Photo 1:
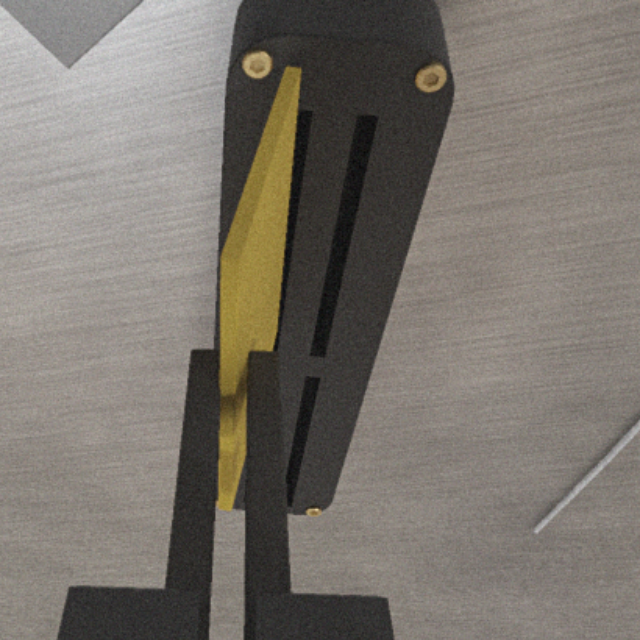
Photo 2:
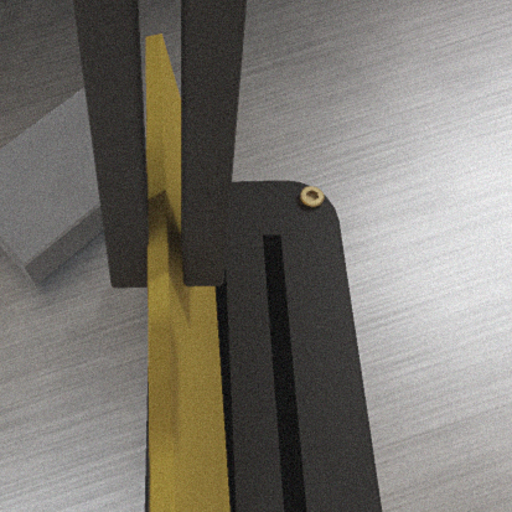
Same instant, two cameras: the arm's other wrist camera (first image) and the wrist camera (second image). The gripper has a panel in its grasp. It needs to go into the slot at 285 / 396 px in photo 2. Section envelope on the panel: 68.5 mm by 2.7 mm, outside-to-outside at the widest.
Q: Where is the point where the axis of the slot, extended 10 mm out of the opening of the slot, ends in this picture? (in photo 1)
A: (339, 287)
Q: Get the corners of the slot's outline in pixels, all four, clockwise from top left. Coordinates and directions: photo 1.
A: (357, 114), (378, 116), (325, 357), (309, 356)
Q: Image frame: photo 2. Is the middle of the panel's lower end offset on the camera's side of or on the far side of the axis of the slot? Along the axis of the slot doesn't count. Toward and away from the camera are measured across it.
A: Far side
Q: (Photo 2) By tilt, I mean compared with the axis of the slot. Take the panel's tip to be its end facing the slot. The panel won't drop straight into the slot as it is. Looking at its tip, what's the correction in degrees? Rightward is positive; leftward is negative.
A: -8°
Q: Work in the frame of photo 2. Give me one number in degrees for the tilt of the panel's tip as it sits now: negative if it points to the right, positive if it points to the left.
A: -8°
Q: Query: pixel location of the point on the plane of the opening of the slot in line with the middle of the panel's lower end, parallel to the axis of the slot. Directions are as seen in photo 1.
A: (281, 215)
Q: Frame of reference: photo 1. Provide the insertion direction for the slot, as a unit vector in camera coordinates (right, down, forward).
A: [0.08, -0.78, 0.62]
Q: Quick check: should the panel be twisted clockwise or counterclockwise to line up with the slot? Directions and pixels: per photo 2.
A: clockwise
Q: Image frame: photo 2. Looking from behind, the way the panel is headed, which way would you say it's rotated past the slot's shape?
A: Counterclockwise.
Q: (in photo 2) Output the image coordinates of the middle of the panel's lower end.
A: (212, 343)
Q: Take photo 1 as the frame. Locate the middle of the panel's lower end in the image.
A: (280, 220)
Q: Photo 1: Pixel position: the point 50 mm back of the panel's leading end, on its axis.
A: (227, 407)
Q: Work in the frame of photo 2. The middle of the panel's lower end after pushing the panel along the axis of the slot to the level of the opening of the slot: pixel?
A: (212, 346)
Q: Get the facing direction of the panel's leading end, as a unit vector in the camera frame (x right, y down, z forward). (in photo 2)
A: [0.26, 0.48, 0.84]
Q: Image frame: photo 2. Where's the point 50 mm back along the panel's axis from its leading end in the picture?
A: (158, 226)
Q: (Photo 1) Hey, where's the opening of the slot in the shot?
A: (338, 255)
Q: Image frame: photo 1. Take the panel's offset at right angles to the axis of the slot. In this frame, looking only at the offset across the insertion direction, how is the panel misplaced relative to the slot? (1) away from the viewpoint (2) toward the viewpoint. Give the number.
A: 2
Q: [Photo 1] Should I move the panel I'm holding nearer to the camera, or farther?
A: I should move it farther.
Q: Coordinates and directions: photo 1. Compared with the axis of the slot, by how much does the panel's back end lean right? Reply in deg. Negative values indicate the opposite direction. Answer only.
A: -8
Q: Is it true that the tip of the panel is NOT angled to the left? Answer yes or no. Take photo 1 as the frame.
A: yes
